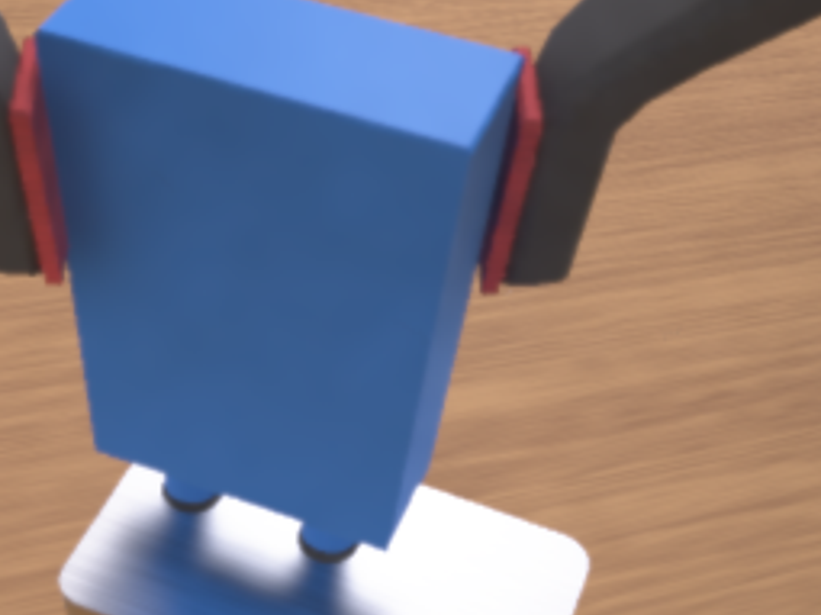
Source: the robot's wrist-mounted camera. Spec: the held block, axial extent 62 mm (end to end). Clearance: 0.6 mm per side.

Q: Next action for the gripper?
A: It's lined up and straight, so push it straight in.

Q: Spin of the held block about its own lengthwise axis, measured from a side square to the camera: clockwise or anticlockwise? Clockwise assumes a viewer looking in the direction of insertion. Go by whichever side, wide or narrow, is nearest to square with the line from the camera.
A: clockwise

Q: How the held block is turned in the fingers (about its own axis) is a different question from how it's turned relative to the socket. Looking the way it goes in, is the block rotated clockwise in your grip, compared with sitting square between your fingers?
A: Yes
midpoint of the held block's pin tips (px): (260, 507)
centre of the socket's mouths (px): (260, 512)
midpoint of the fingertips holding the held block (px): (272, 254)
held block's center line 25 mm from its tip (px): (266, 368)
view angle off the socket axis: 41 degrees
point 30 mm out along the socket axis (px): (269, 343)
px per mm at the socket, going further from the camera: 5.4
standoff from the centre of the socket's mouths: 1 mm
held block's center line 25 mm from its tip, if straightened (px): (268, 368)
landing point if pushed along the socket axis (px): (260, 513)
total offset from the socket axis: 0 mm
